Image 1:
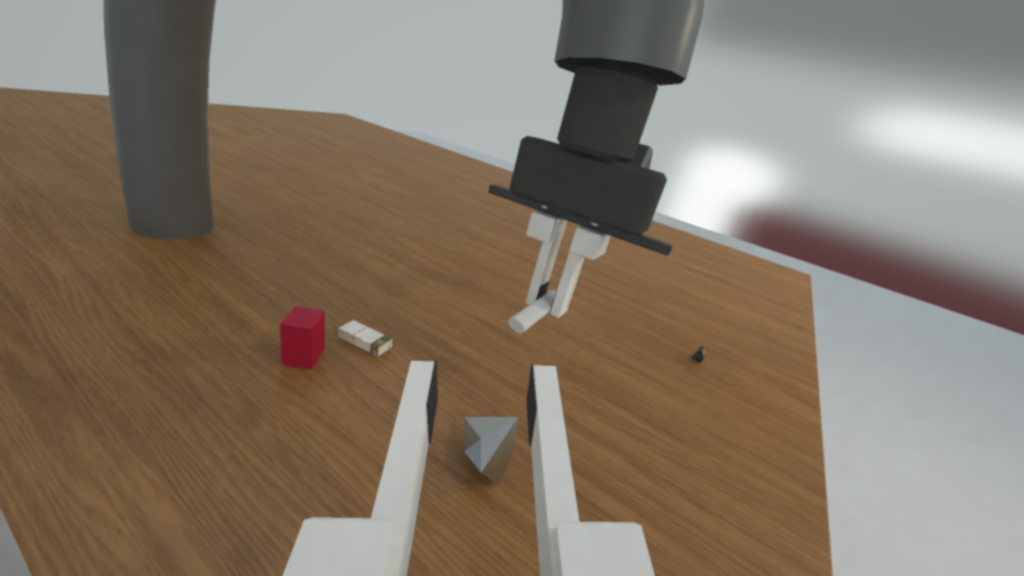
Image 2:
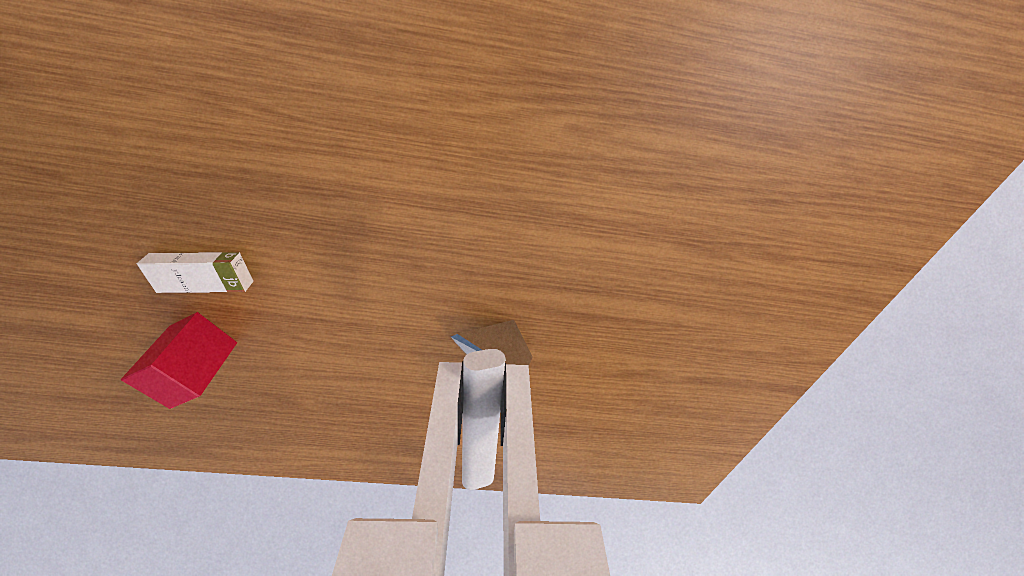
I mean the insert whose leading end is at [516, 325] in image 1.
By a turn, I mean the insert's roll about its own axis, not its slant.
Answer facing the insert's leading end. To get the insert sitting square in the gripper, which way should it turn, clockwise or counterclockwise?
Counterclockwise

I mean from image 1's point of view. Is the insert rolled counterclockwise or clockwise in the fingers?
Clockwise

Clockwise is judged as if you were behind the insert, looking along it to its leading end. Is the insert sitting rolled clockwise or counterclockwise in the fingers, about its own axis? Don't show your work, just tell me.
Counterclockwise

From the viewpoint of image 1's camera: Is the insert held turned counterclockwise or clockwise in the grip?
Clockwise
